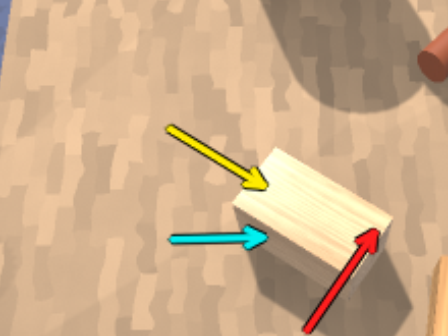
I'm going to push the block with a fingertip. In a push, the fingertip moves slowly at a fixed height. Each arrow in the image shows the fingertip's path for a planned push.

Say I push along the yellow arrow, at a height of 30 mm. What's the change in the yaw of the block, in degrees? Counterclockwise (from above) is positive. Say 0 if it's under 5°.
0
